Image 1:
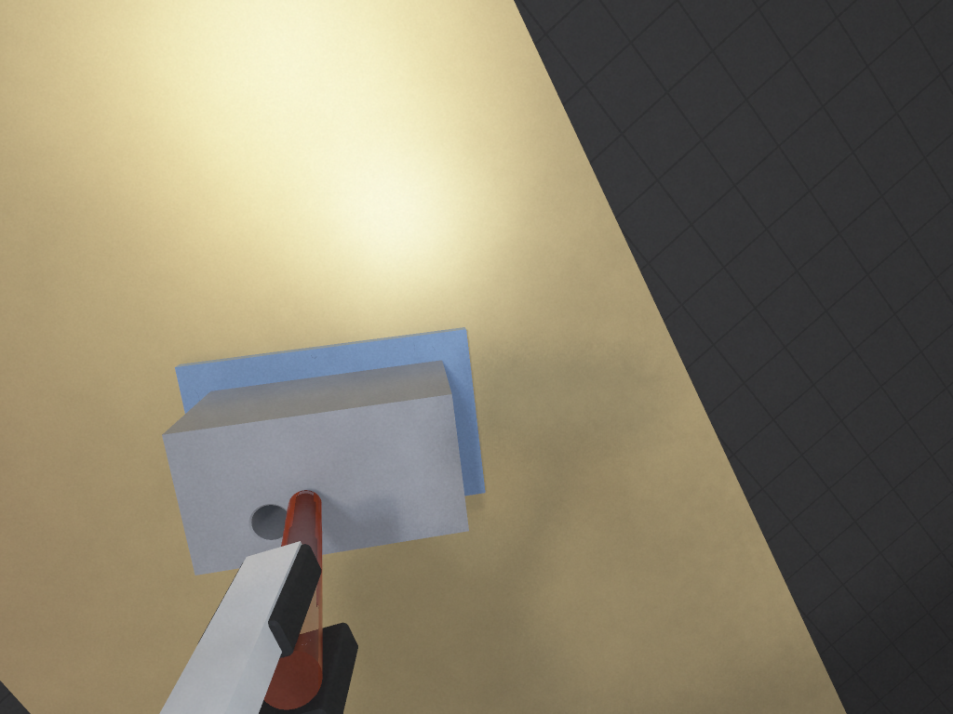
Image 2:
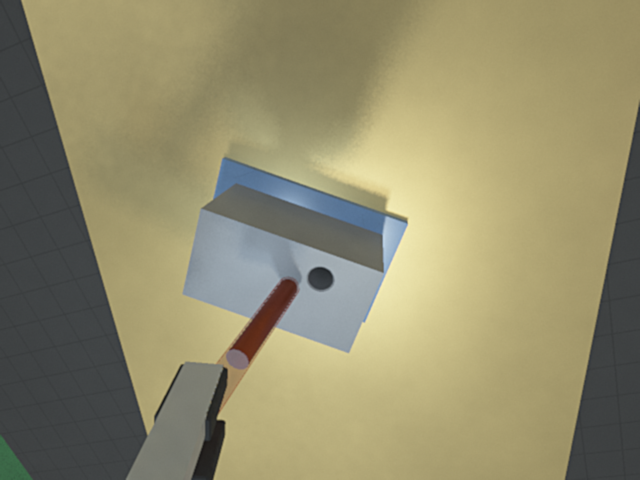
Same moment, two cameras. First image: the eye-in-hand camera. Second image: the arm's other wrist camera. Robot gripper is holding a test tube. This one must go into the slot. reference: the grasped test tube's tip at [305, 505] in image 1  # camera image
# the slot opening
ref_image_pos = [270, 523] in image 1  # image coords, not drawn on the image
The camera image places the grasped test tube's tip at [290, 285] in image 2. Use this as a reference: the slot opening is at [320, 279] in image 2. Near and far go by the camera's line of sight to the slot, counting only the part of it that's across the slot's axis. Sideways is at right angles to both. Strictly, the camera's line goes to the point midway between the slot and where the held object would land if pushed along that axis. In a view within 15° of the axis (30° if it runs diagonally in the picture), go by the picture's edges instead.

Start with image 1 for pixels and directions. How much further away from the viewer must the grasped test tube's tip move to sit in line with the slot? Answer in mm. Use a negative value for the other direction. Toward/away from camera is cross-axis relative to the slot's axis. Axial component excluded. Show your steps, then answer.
Image 1: tip at [305, 505], slot at [270, 523]
Image 2: tip at [290, 285], slot at [320, 279]
Let g be the gap along the axis, d the offset away from image 1's camera, and s the offset to the right in image 1
s ≈ 7.6 mm
In image 1 it looks -8.1 mm out along the axis: 0.48 g + 0.88 d - 0.03 s = -8.1
In image 2 it looks 6.5 mm out along the axis: 0.47 g - 0.75 d - 0.48 s = 6.5
Solving: g = 3.9 mm, d = -11.1 mm
Final answer: 11.1
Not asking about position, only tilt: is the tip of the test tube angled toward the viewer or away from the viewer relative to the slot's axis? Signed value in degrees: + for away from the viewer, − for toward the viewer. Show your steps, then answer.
Tip at [305, 505]
50 mm back along its center line: [299, 575]
If it were straight, that would be at [272, 603]
The difference has a component of 32.7 px toward the viewer
At about 4.1 px/mm, that's 32.7 / 4.1 = 8.0 mm
Its tail end leans asin(8.0 / 50) = 9° that way, so its tip points away from the viewer
Final answer: 9
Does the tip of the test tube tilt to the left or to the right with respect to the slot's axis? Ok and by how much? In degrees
4° left
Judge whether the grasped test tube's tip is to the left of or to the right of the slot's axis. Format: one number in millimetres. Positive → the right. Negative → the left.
7.6
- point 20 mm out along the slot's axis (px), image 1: [256, 557]
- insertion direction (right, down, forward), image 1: [-0.13, -0.21, 0.97]
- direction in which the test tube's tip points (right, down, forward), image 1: [-0.25, -0.08, 0.97]
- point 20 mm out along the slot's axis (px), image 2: [314, 301]
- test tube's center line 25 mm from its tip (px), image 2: [267, 316]
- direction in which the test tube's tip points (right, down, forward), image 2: [0.29, -0.40, 0.87]
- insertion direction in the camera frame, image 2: [0.13, -0.36, 0.92]
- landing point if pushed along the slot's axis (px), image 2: [291, 281]
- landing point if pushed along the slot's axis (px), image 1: [307, 499]
